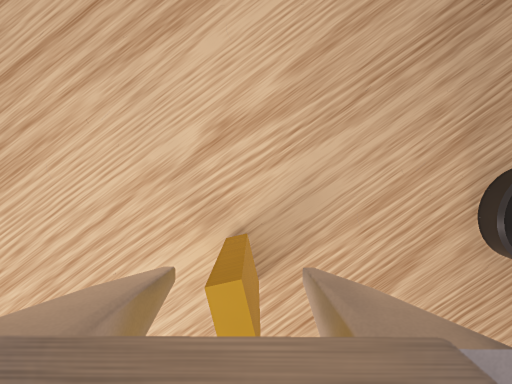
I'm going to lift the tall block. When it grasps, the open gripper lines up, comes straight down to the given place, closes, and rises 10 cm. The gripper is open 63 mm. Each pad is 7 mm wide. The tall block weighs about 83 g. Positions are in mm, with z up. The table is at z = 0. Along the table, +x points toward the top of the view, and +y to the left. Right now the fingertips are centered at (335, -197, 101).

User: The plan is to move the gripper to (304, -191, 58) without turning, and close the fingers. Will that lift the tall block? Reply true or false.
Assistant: true

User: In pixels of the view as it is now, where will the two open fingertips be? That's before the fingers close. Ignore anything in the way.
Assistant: (189, 289) and (279, 289)
